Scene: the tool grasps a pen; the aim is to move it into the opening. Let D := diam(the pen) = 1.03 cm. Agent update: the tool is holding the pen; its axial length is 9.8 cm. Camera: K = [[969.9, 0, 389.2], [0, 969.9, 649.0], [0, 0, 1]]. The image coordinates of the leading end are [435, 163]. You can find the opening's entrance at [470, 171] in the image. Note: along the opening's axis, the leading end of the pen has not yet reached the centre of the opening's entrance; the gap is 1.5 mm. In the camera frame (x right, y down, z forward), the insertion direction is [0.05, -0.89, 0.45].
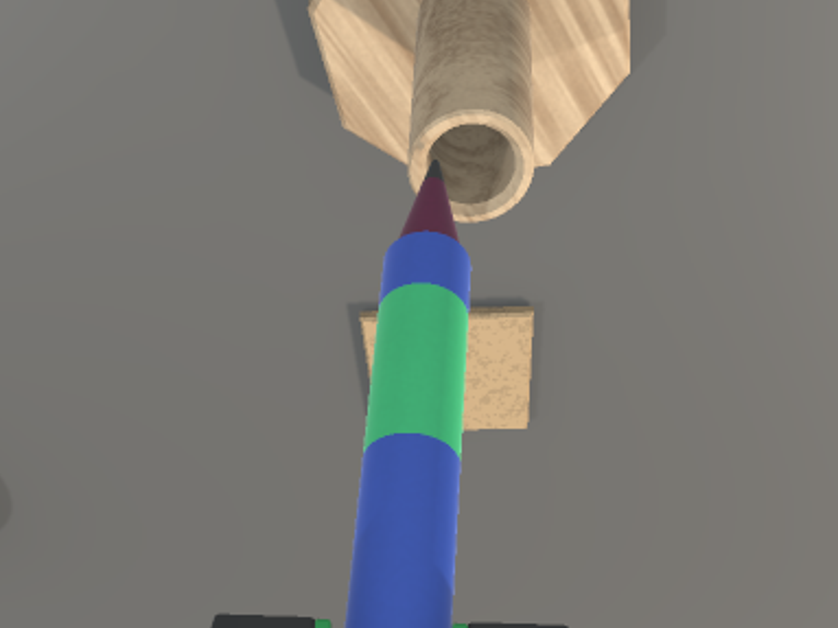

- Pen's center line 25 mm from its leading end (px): [423, 315]
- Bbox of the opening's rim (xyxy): [425, 129, 515, 209]
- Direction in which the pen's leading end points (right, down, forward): [0.08, -0.90, 0.42]
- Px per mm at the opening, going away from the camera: 7.1
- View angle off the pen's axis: 38.3°
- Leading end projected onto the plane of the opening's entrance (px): [435, 155]
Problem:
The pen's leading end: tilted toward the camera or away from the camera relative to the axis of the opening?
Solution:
Toward
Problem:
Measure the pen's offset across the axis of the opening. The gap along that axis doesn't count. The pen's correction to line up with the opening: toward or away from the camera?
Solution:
Away
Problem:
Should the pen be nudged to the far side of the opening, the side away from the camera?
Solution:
Yes
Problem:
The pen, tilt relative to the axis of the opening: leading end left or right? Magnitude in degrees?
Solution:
Right, 1.4°
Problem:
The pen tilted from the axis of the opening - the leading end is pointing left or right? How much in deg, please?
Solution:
Right, 1.4°
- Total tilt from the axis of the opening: 2.4°
